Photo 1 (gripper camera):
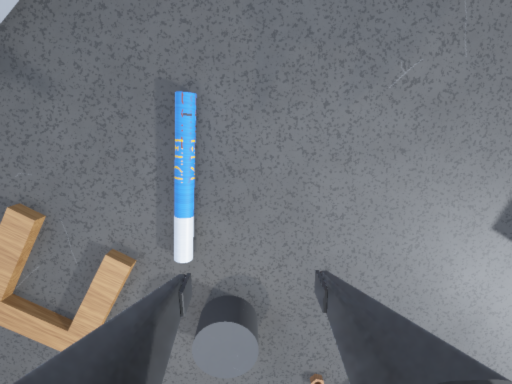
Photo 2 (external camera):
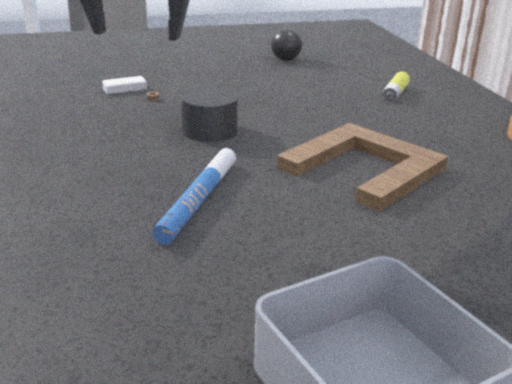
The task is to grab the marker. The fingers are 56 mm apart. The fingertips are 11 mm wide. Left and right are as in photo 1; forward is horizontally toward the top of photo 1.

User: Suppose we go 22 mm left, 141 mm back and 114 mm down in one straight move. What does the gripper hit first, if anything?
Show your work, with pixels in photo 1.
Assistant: Path of the gripper's tip: (253, 282) to (229, 351)
Height above the table: 124 mm to 10 mm
After 139 mm, a finger hits the plastic cylinder at (198, 348).
Answer: The plastic cylinder
